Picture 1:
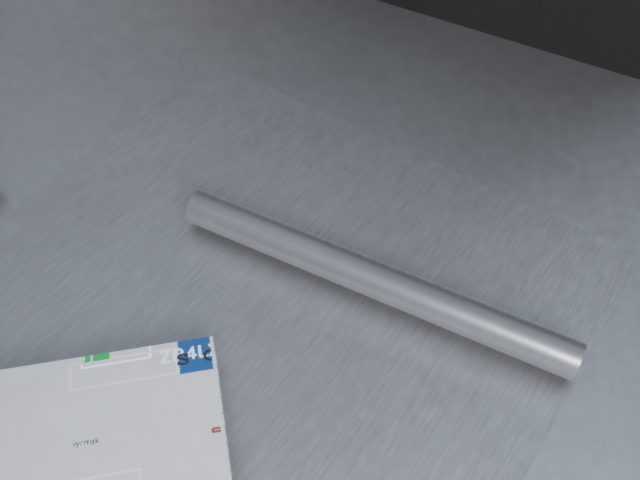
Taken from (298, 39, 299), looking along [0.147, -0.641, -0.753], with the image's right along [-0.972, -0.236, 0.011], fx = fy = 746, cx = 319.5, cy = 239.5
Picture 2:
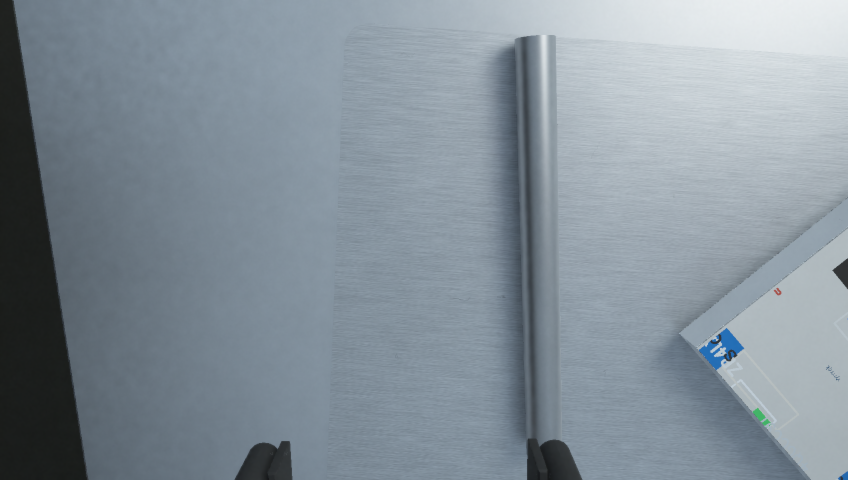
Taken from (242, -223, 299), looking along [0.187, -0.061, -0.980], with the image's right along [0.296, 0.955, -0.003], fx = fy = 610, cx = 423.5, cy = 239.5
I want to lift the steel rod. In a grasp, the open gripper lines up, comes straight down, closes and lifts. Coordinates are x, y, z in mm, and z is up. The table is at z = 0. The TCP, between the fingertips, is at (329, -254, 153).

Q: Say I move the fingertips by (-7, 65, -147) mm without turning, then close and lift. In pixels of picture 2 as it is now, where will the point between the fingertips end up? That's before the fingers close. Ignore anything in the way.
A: (539, 255)

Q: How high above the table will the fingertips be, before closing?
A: 6 mm

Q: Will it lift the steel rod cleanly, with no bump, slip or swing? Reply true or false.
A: true
